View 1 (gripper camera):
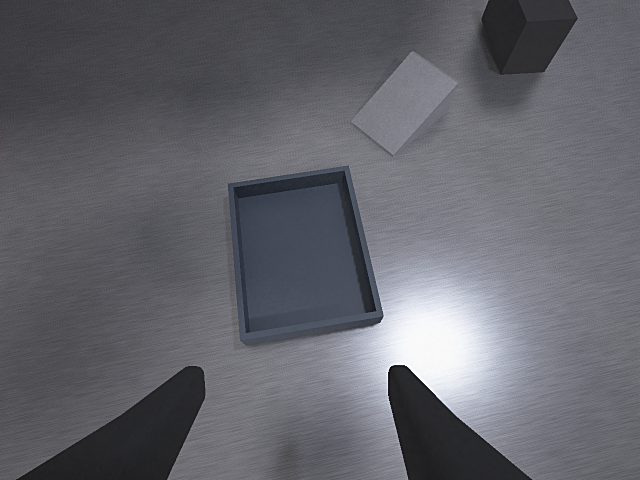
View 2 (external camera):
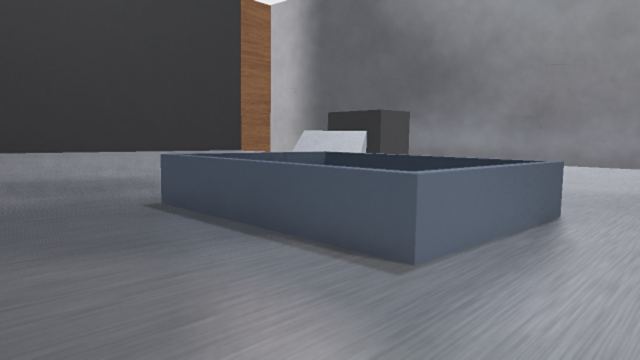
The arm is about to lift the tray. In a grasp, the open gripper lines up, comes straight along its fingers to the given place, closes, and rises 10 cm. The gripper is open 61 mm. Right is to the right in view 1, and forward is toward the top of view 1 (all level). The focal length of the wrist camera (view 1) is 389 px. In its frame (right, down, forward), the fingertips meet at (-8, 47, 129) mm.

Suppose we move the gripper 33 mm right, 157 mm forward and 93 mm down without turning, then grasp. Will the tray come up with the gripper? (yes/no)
no

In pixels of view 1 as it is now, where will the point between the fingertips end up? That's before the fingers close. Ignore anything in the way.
(358, 158)

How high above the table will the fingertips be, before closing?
38 mm

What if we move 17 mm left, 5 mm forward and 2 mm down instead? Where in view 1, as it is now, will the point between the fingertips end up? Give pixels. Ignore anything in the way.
(247, 366)

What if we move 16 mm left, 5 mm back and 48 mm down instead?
(269, 402)

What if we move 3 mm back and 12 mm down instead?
(298, 392)

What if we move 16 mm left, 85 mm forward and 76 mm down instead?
(283, 242)

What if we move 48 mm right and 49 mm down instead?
(411, 390)

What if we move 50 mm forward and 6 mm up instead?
(298, 238)
